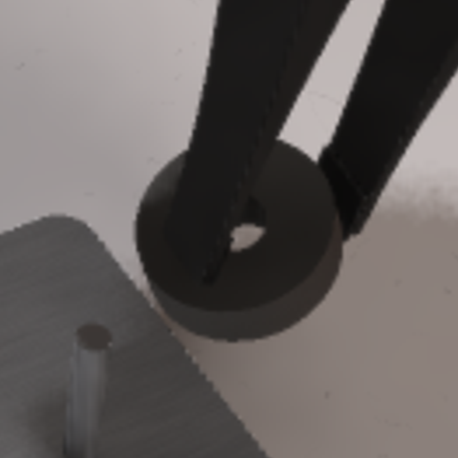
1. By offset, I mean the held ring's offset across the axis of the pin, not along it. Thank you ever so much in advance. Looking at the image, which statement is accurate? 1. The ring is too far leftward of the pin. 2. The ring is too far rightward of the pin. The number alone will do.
2
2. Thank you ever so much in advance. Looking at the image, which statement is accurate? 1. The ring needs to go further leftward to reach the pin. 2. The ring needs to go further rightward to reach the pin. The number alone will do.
1
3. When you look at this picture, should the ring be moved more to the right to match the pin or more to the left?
left
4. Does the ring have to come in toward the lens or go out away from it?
in
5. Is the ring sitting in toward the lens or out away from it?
out
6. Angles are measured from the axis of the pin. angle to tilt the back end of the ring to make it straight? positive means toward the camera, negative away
-15°
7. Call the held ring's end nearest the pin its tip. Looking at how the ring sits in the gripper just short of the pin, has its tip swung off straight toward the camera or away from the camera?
Its tip has swung 15° away from the camera.
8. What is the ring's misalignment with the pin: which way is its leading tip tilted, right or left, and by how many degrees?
Right, 15 degrees
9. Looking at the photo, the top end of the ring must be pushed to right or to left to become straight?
right
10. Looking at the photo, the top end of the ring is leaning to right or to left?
left
